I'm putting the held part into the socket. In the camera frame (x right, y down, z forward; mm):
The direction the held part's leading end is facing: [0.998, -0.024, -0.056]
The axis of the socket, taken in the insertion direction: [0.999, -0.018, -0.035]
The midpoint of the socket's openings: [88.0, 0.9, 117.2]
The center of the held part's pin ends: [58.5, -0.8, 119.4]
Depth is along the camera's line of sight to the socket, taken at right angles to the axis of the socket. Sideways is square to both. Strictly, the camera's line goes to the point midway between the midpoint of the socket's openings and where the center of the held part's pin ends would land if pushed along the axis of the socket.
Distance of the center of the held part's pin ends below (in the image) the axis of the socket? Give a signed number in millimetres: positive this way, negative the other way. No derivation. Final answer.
-2.2
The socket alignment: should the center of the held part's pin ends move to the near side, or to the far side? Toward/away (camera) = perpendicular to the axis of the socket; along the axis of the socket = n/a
Near side
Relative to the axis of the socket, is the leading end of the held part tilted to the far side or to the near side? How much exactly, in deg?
Near side, 1.2°
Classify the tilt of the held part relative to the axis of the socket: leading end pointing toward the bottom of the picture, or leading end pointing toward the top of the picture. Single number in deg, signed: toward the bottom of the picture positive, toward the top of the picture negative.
-0.3
